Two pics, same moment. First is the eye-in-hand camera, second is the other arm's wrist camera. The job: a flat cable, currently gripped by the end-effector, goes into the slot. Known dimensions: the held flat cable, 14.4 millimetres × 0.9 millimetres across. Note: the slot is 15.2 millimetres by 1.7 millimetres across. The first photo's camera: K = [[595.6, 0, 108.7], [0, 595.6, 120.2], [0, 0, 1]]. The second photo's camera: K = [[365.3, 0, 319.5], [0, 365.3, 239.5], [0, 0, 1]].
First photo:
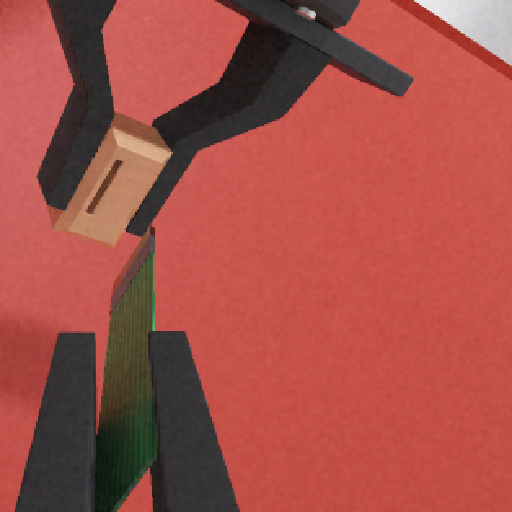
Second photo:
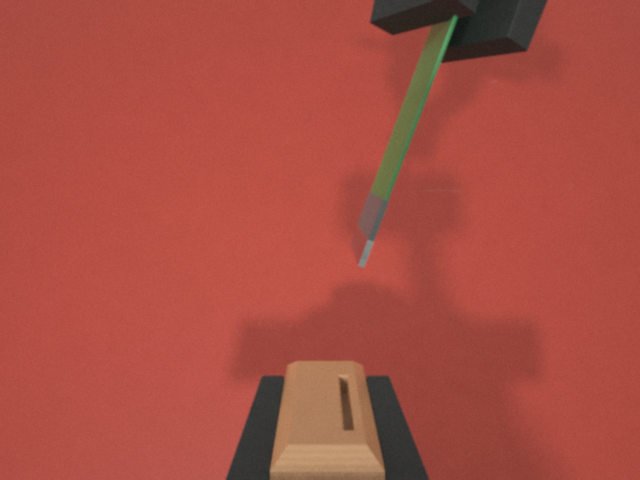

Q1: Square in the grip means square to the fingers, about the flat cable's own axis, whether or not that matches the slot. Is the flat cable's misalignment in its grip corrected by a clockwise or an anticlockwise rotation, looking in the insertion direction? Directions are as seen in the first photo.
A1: Anticlockwise
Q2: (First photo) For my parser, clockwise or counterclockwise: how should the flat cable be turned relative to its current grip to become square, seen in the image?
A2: counterclockwise
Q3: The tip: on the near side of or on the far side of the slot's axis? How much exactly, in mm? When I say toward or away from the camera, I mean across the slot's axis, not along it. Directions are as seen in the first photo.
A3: 1.7 mm to the near side
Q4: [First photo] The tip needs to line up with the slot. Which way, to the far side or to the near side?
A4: Far side
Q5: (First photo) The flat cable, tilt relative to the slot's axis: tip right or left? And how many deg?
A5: 13° right
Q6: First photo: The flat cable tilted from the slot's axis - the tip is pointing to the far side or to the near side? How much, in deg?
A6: 14° to the far side
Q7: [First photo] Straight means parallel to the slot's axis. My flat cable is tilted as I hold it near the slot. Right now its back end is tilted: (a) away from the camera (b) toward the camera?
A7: b
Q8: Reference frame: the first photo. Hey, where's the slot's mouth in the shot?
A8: [104, 188]
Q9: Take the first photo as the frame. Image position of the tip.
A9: [133, 256]
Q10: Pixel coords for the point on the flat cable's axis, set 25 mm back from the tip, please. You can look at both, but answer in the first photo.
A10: [128, 341]
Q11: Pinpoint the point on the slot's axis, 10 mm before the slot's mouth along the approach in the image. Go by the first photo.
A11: [114, 212]
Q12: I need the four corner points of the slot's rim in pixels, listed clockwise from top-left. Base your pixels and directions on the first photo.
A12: [116, 159], [123, 162], [91, 215], [85, 213]
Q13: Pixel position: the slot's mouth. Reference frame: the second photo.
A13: [345, 399]
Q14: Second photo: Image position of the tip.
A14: [356, 254]
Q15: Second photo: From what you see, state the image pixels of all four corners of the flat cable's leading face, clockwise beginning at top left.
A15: [349, 244], [354, 246], [364, 267], [358, 265]
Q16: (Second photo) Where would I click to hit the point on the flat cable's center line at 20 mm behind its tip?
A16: [401, 133]
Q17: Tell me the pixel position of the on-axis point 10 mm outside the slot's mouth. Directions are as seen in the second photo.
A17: [346, 348]
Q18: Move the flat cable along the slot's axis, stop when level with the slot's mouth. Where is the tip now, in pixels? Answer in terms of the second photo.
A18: [353, 403]
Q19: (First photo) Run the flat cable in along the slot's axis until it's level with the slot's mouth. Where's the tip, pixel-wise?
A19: [102, 182]
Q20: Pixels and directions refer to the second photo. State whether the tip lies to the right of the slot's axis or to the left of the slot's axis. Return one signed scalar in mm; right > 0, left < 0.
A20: 1.3
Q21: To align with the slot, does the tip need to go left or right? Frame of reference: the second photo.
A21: Left
